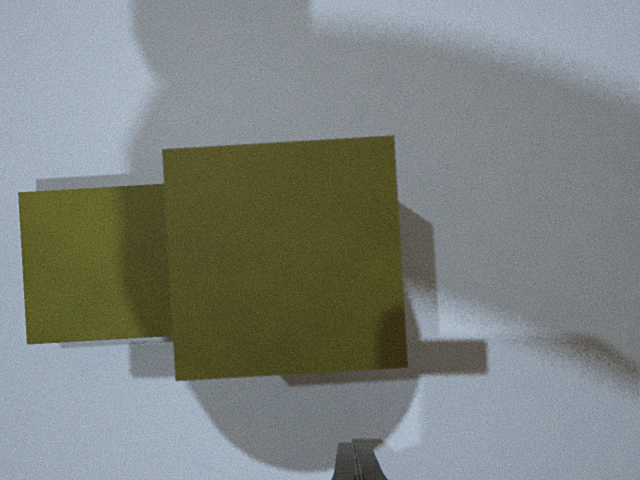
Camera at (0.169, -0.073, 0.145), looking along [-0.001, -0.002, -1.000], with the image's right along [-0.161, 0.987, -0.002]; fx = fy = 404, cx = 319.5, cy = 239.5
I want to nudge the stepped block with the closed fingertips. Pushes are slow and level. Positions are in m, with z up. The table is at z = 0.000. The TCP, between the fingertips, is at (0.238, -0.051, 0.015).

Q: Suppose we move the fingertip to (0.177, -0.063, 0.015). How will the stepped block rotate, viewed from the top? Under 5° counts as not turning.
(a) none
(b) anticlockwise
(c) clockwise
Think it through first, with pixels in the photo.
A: The push goes from (354, 462) to (346, 269).
In the photo, it goes mostly up.
The center of mass is at (251, 255). Projected to the push's height, it's at (256, 254).
The push's line passes right of the center of mass.
Pushing up, right of the center of mass, turns it counterclockwise.
Answer: b

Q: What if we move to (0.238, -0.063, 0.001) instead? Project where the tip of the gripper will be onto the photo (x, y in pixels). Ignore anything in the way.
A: (316, 435)
